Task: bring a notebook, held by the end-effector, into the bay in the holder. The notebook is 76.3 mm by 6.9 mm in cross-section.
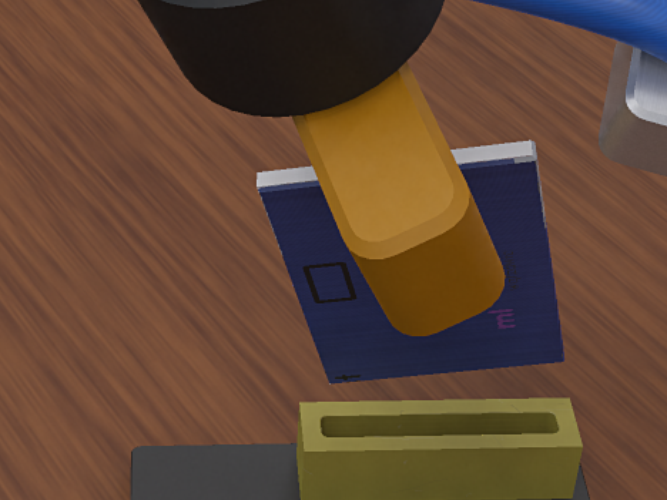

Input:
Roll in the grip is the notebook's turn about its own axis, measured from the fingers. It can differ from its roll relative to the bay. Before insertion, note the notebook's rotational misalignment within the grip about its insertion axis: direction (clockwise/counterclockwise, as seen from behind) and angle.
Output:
Clockwise, 17.8°
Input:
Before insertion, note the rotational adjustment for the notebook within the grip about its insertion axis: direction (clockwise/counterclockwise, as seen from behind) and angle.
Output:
Counterclockwise, 17.8°
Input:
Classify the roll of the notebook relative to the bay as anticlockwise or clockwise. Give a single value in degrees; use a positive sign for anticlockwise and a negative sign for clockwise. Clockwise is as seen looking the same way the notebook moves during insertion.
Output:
-5.3
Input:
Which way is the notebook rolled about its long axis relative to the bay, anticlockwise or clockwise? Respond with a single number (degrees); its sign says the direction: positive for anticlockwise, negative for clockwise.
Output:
-5.3
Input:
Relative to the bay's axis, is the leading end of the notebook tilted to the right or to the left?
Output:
Right
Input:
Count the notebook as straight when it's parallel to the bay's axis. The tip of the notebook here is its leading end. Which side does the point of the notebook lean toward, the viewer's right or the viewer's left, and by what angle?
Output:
The viewer's right, 10.7°
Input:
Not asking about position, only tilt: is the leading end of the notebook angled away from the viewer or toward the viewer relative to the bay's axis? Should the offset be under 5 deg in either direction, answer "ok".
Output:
Away
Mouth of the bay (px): (439, 424)
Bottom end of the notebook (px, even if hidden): (445, 366)
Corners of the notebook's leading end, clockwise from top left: (330, 370), (562, 348), (563, 361), (330, 383)
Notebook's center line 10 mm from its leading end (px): (441, 350)
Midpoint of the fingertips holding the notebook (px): (411, 209)
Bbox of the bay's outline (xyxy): [319, 411, 560, 437]
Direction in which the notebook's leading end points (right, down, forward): [0.21, 0.57, 0.79]
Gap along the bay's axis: 26.5 mm
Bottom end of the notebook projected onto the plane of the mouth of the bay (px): (437, 423)
